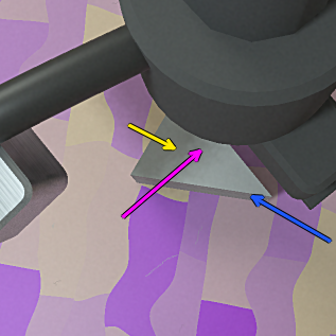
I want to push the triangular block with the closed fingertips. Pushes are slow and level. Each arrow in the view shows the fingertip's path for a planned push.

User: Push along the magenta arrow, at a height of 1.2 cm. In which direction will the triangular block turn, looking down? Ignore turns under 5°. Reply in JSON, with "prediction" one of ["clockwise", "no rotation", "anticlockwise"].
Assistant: {"prediction": "clockwise"}
